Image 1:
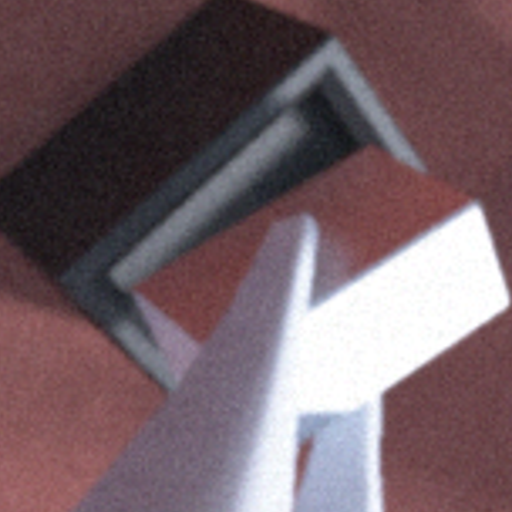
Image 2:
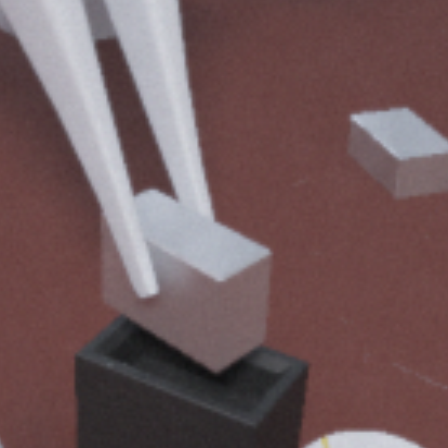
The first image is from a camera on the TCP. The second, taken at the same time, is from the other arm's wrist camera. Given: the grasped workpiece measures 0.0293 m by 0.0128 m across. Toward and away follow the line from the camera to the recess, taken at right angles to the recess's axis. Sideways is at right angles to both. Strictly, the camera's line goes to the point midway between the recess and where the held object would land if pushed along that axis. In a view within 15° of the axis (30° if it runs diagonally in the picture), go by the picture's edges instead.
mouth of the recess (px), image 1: (259, 224)
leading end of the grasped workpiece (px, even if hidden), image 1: (274, 260)
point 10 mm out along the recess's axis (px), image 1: (304, 253)
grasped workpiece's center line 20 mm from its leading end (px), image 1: (376, 332)
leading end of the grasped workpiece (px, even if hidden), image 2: (182, 323)
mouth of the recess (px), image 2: (192, 357)
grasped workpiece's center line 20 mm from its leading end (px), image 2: (184, 230)
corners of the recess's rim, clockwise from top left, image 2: (105, 349), (143, 314), (280, 365), (246, 404)
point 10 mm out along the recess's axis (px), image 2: (194, 313)
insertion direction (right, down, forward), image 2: [-0.02, 0.81, 0.59]
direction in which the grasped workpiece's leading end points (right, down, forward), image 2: [-0.01, 0.79, 0.61]
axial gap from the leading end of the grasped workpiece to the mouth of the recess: 6.9 mm
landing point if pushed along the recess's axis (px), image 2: (181, 353)
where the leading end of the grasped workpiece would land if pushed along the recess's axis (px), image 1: (243, 240)

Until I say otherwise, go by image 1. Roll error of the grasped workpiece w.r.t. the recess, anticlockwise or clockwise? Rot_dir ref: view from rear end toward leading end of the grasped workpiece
clockwise

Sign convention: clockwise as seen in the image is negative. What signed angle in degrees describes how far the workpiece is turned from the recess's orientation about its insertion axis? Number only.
-14

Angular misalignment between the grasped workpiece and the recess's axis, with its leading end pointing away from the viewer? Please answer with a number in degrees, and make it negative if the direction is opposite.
-2

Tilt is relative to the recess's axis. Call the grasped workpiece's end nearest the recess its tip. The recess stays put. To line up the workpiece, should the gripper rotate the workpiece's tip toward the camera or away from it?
Rotate the tip 2° away from the camera.
